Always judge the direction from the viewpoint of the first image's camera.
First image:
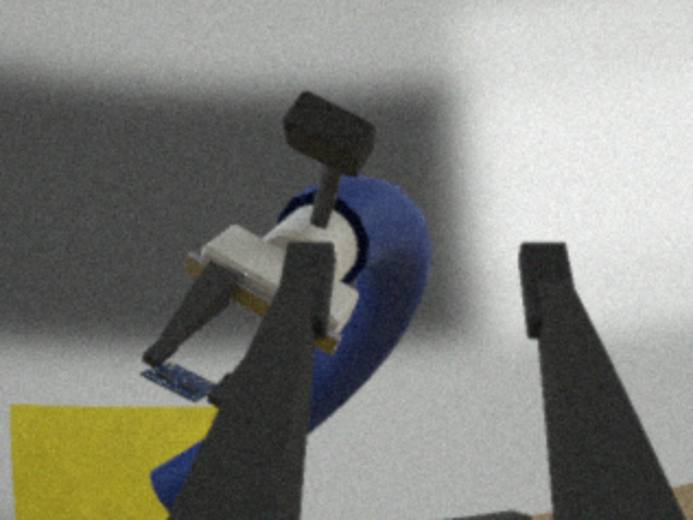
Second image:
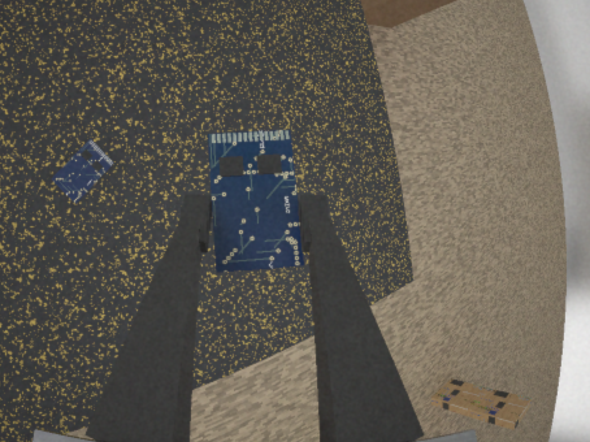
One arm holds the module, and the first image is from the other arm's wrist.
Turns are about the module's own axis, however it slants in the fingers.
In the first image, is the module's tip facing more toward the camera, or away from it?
toward
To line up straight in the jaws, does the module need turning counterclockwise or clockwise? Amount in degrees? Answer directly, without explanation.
4.3° clockwise
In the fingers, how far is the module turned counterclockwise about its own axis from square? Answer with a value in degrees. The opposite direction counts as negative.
4.3
